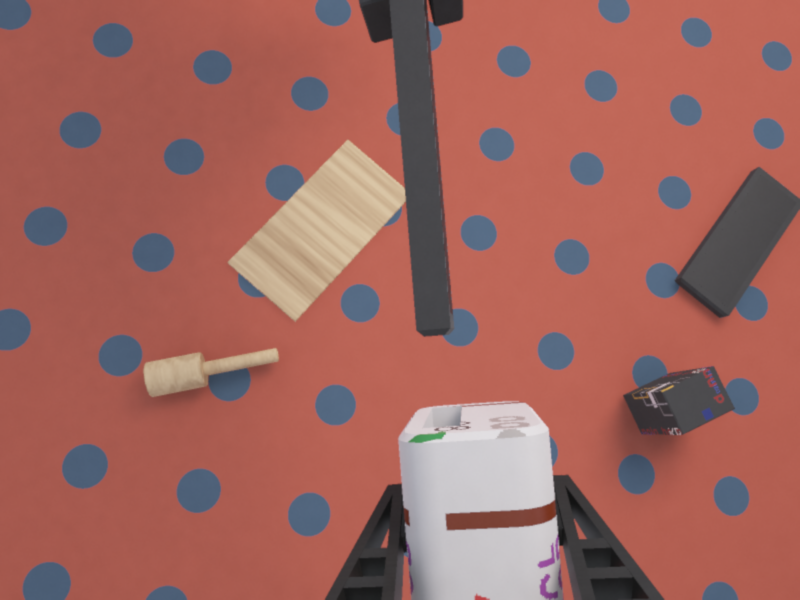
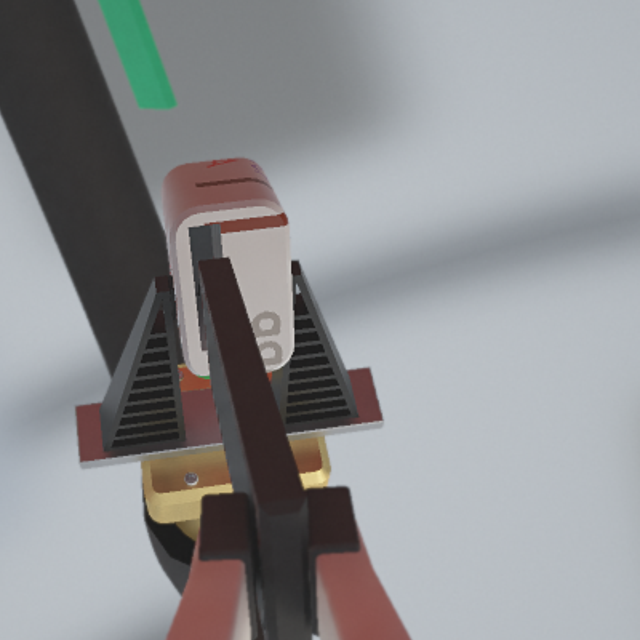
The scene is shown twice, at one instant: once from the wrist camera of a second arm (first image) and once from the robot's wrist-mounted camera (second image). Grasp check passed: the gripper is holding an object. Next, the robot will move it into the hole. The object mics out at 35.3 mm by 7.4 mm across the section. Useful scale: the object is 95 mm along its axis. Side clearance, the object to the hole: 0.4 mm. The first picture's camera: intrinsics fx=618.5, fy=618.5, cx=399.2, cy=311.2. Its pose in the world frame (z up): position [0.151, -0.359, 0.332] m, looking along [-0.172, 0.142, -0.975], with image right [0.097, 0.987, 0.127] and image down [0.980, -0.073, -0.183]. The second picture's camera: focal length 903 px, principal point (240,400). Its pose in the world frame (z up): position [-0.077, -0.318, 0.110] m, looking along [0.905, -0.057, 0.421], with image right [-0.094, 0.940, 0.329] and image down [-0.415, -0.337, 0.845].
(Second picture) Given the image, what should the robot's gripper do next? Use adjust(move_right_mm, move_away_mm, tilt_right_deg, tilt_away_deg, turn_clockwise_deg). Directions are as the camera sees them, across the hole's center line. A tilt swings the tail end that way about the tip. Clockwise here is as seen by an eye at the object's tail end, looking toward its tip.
adjust(0.0, 0.0, 0, 0, 0)

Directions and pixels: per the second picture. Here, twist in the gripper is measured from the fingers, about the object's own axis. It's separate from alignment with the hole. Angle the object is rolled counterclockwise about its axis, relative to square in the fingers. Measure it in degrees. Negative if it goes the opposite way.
-0.1
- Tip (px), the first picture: (437,335)
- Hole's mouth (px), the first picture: (444,415)
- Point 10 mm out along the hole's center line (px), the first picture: (441,374)
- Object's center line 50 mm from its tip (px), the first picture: (421,133)
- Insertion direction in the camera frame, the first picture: [0.08, 1.00, -0.04]
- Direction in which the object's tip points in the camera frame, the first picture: [0.08, 1.00, -0.04]
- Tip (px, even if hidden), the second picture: (219,322)
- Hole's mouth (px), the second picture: (210,289)
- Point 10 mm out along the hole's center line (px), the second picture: (214,306)
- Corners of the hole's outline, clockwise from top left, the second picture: (188,227), (220,223), (231,347), (201,351)
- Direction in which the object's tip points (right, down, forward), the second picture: [-0.14, -0.52, 0.84]
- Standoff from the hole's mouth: 19.4 mm
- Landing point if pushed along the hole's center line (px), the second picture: (210,289)
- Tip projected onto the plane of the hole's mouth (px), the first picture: (444,415)
